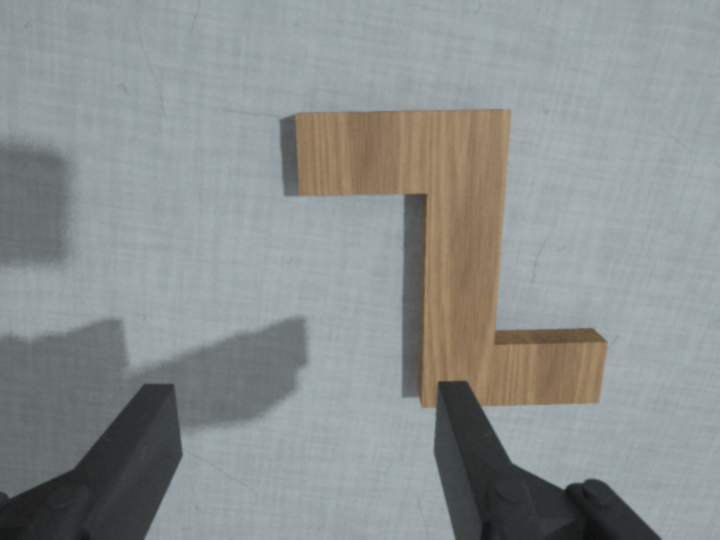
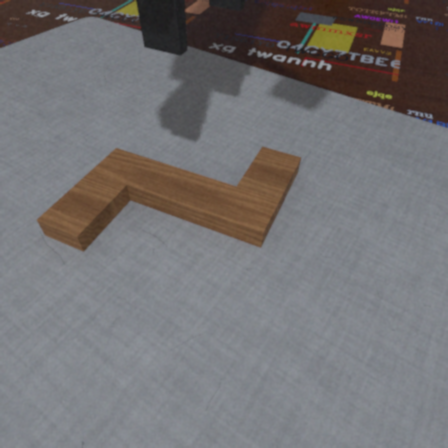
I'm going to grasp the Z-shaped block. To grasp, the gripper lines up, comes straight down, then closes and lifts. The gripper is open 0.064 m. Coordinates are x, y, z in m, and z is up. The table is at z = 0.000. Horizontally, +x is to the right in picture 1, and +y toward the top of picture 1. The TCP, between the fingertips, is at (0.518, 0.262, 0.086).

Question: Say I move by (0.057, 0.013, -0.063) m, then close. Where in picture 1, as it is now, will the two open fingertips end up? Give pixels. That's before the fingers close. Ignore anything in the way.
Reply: (387, 285) and (564, 284)

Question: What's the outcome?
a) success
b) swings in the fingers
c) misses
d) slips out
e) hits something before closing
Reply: c

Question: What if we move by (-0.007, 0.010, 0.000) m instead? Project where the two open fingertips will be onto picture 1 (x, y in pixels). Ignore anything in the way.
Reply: (143, 386) and (406, 384)

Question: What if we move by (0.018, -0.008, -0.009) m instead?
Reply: (258, 425) and (492, 423)

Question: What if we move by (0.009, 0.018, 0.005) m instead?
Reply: (204, 366) and (483, 363)

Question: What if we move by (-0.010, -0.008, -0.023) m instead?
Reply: (173, 398) and (389, 396)
